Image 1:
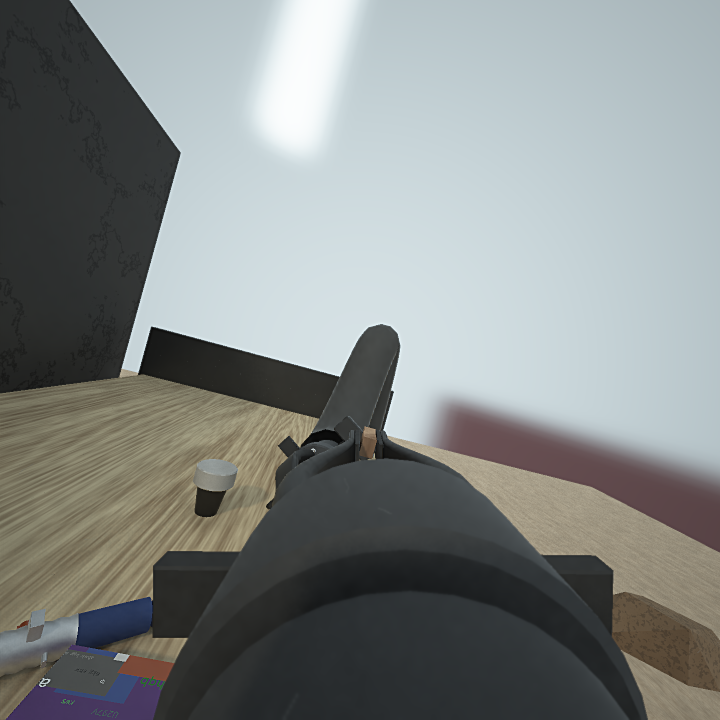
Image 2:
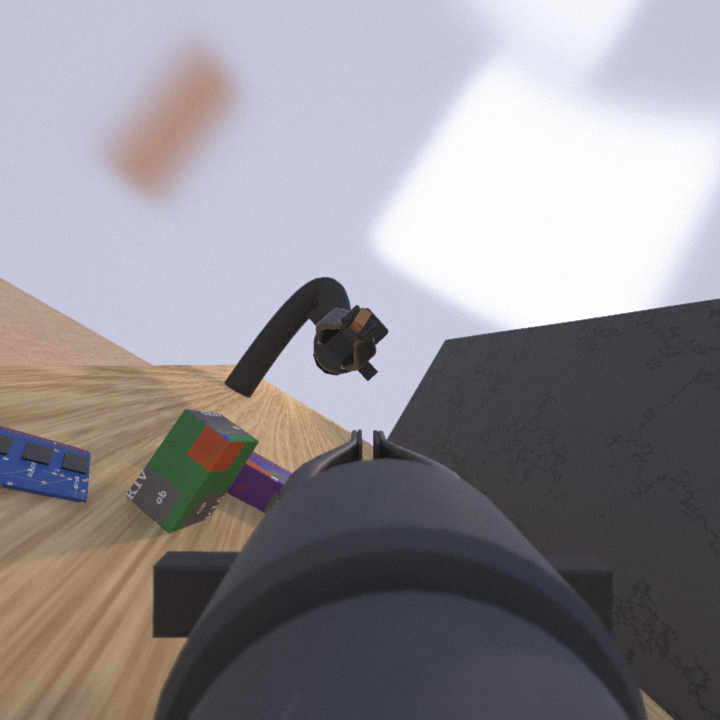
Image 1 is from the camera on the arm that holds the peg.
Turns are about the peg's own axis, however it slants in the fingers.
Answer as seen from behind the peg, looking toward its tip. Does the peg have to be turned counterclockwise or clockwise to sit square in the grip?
Counterclockwise

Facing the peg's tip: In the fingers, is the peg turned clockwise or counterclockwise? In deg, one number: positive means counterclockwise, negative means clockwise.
15

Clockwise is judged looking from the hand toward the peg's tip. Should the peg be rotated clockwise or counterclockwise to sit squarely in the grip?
Counterclockwise

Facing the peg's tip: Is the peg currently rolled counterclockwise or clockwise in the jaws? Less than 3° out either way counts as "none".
Counterclockwise
